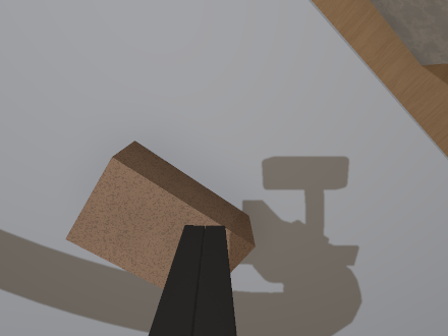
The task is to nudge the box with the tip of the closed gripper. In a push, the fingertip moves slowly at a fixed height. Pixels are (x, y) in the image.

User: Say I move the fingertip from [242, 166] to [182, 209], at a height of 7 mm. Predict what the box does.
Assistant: It slides along with almost no turn.

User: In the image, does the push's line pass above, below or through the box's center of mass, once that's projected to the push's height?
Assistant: Through it

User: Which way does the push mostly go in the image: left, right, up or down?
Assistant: left
